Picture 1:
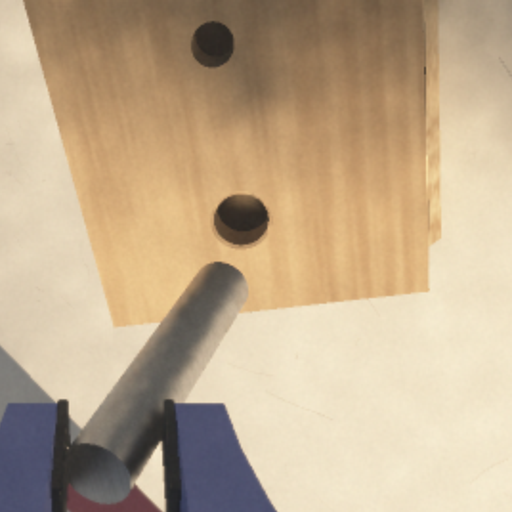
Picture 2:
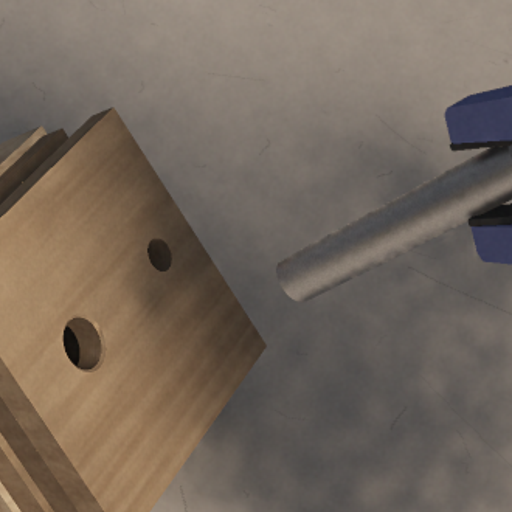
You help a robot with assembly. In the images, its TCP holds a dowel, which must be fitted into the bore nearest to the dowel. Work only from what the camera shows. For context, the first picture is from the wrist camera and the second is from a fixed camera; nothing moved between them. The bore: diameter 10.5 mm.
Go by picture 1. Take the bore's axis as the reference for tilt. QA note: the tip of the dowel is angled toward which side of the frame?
Right
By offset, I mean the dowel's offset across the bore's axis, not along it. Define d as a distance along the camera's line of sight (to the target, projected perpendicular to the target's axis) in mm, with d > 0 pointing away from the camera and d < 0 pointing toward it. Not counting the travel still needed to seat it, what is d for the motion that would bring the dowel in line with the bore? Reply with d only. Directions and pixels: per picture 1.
9.6
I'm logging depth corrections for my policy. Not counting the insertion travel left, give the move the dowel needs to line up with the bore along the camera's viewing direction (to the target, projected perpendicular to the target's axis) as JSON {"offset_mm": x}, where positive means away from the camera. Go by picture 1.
{"offset_mm": 9.6}
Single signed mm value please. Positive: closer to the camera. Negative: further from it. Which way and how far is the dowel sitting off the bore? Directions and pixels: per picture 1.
9.6
